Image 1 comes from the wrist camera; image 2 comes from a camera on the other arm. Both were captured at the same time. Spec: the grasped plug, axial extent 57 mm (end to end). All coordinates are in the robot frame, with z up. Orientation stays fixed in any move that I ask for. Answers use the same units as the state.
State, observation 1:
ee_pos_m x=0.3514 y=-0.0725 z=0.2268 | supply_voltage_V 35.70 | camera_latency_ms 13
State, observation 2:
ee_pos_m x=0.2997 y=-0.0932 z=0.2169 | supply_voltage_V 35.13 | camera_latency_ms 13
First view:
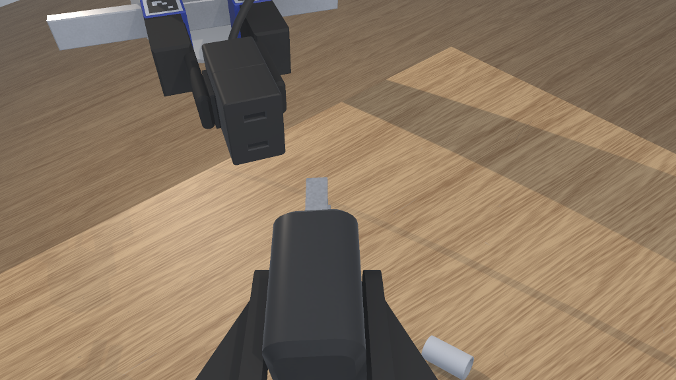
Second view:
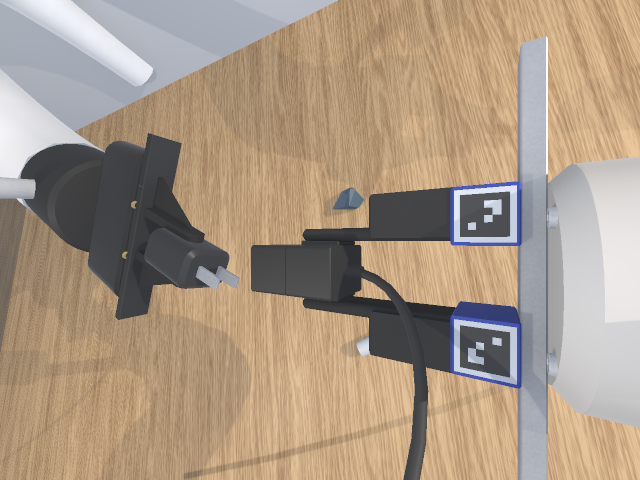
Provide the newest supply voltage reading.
35.13 V
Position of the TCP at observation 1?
x=0.3514 y=-0.0725 z=0.2268
